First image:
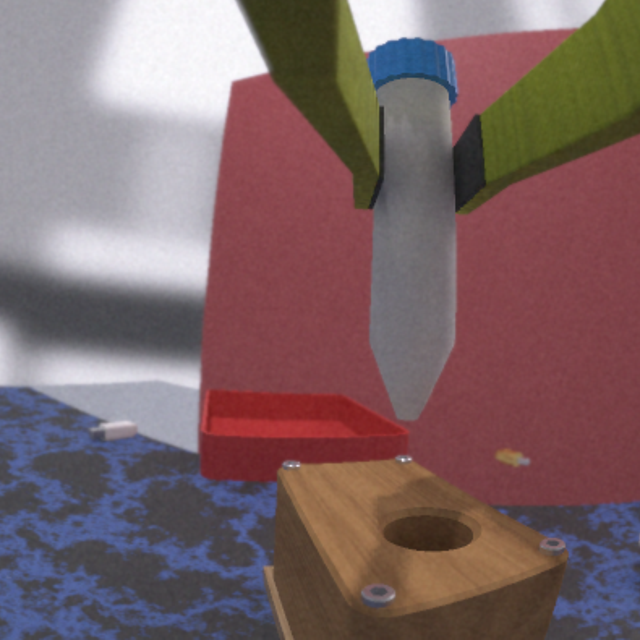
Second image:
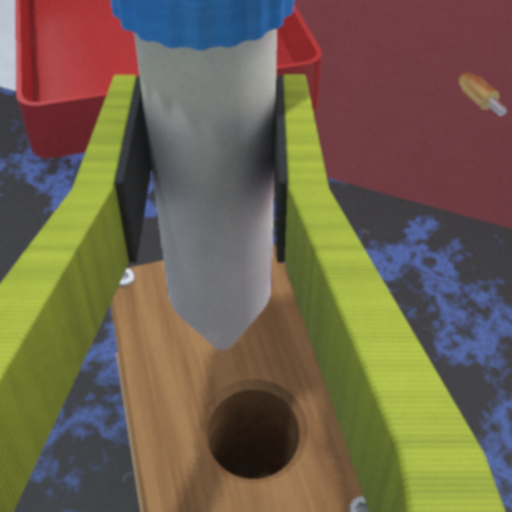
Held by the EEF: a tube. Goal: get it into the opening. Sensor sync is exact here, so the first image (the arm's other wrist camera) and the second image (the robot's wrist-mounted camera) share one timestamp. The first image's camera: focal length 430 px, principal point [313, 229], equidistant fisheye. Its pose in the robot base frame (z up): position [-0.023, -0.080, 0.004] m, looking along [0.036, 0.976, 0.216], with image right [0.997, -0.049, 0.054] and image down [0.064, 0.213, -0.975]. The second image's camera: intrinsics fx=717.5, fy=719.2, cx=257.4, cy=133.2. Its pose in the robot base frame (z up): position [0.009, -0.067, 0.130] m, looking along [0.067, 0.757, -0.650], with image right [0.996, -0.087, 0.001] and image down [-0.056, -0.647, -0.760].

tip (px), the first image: [407, 418]
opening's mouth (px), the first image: [429, 527]
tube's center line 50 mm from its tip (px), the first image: [414, 236]
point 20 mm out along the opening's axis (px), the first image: [437, 460]
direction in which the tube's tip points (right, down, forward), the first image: [-0.05, 0.97, -0.22]
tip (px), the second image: [222, 339]
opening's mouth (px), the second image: [253, 428]
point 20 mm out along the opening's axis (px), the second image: [253, 388]
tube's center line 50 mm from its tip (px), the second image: [214, 194]
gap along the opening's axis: 0.030 m
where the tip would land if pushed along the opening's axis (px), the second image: [226, 404]
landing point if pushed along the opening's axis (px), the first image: [398, 518]

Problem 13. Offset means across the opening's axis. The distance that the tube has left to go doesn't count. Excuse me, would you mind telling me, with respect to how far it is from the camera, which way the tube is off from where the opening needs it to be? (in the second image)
Too far from the camera

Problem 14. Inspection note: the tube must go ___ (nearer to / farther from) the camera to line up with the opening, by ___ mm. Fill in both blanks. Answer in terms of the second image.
Nearer to, 7 mm

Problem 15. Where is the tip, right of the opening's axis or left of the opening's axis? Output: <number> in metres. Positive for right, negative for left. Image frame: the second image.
-0.007

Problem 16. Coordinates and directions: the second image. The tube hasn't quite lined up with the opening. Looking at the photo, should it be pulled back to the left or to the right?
It should be pulled back to the right.
